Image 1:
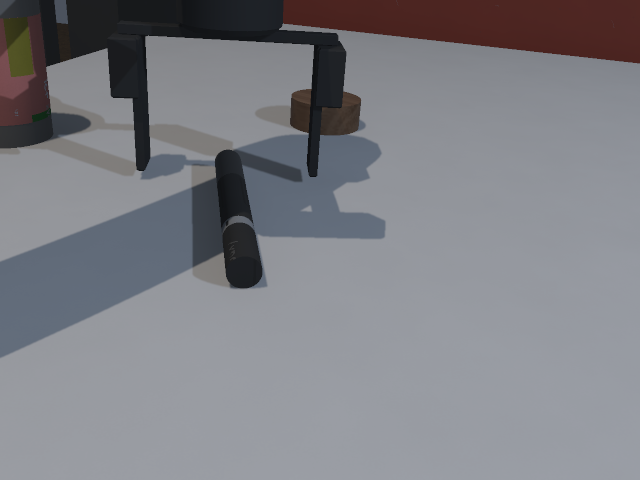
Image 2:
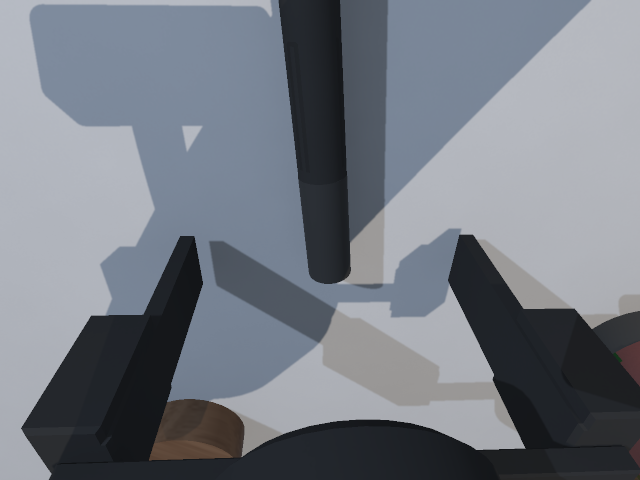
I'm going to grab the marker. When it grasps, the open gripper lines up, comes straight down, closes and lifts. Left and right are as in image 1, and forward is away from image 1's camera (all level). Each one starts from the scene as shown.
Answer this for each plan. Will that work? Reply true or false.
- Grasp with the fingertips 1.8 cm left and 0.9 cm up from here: false
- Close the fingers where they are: true
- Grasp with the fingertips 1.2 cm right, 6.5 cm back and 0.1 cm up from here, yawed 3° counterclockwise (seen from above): true
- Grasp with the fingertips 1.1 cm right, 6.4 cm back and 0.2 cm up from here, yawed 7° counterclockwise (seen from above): true
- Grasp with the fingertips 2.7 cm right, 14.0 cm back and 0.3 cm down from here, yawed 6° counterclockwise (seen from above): true
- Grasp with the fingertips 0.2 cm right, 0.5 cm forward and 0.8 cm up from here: false
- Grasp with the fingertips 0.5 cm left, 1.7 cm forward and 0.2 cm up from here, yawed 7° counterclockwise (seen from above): false
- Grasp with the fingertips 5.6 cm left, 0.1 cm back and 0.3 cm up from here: false
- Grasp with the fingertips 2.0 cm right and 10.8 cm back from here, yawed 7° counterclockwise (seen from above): true
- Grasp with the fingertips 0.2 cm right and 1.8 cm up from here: false
